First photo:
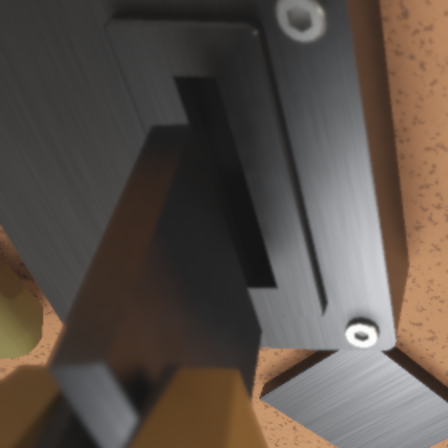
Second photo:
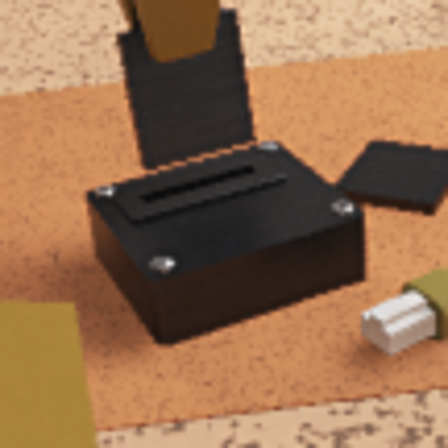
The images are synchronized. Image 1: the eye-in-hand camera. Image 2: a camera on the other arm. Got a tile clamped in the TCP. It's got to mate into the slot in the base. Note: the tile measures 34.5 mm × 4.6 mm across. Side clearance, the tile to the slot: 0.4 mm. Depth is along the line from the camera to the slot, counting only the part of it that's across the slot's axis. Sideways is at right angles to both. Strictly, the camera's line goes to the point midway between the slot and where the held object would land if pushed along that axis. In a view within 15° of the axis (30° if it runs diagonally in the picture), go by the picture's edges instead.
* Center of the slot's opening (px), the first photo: x=232, y=196
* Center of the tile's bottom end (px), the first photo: x=214, y=241
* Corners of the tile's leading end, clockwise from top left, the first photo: x=152, y=124, x=192, y=122, x=262, y=330, x=231, y=332
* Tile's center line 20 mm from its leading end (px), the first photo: x=187, y=346
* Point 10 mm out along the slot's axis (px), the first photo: x=209, y=238
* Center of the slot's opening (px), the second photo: x=199, y=183
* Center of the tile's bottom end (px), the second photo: x=199, y=154
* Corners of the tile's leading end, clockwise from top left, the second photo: x=141, y=168, x=250, y=138, x=256, y=141, x=146, y=172
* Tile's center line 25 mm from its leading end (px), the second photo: x=185, y=69
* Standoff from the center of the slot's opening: 9.1 mm
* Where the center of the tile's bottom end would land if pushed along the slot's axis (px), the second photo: x=202, y=182
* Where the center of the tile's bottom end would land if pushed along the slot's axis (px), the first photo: x=234, y=202
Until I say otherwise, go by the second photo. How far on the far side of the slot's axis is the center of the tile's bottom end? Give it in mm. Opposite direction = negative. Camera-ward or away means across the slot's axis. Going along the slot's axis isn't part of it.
0.4
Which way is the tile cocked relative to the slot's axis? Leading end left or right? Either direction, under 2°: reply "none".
Right
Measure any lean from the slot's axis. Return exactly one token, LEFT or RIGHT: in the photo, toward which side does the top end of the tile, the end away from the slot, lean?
LEFT
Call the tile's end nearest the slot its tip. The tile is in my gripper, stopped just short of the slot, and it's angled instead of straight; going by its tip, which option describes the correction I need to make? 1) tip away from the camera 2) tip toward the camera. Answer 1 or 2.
1
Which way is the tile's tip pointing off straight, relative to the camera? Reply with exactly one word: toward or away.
toward
